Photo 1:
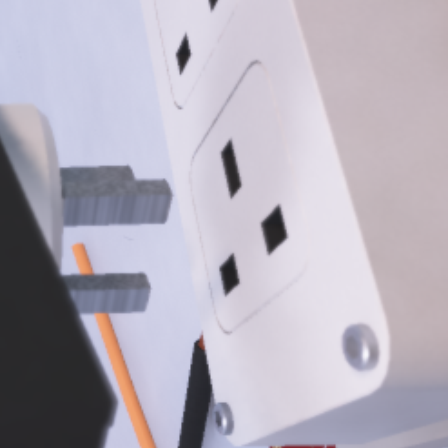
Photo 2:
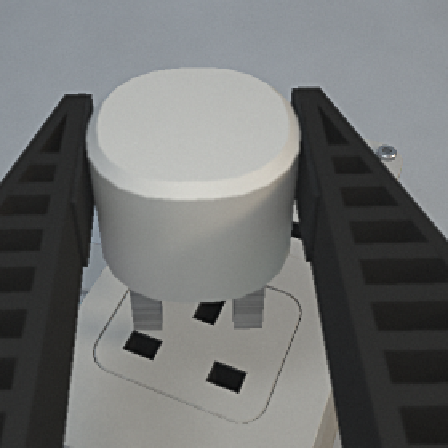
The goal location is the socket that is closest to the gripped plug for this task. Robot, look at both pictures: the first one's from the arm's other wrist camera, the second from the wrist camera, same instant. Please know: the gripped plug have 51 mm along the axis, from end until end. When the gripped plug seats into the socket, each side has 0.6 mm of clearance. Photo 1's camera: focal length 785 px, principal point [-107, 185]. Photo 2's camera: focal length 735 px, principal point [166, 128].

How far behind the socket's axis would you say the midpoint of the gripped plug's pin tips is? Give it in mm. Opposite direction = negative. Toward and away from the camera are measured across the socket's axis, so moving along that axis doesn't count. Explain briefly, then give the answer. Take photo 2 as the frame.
Photo 2: tip at [196, 288], socket at [199, 329]
Photo 1: tip at [144, 212], socket at [239, 205]
Let g be the gap along the axis, d the offset away from photo 2's camera, and s the offset to the right in photo 2
s ≈ -0.3 mm
In photo 2 it looks 9.2 mm out along the axis: 0.57 g + 0.82 d = 9.2
In photo 1 it looks 16.0 mm out along the axis: 0.93 g + 0.27 d - 0.24 s = 16.0
Solving: g = 17.4 mm, d = -0.9 mm
So: -0.9
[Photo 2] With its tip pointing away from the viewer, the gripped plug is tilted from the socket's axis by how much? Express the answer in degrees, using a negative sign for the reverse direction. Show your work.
Tip at [196, 288]
50 mm back along its center line: [192, 122]
If it were straight, that would be at [192, 122]
The difference has a component of 0.0 px toward the viewer
At about 3.34 px/mm, that's 0.0 / 3.34 = 0.0 mm
Its rear end leans asin(0.0 / 50) = 0° that way
So: 0
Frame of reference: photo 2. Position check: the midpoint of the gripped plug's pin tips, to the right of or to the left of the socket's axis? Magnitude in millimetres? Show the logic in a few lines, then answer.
Tip at [196, 288], socket at [199, 329]
Gap along the axis ≈ 17.4 mm
Pushed straight in, it lands at [198, 332]
Its miss has a component of 1.1 px to the left
Scale that way ≈ 4.02 px/mm
Offset = 1.1 / 4.02 = 0.3 mm
So: left, 0.3 mm
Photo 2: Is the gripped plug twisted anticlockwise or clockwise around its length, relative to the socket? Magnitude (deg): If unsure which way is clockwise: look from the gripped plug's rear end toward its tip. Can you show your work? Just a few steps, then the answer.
Across its tip, its midline runs from [136, 289] to [257, 287]
Matched to the socket, that would run from [142, 270] to [254, 308]
So it's rolled about 24° anticlockwise
So: anticlockwise, 24°
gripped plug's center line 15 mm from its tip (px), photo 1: [61, 215]
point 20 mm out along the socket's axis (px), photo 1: [128, 208]
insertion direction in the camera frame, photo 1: [1.00, -0.03, -0.04]
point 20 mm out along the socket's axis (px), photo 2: [197, 278]
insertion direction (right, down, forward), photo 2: [0.04, 0.77, 0.64]
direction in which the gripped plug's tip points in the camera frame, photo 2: [0.04, 0.77, 0.64]
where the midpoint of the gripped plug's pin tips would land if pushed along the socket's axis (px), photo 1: [240, 209]
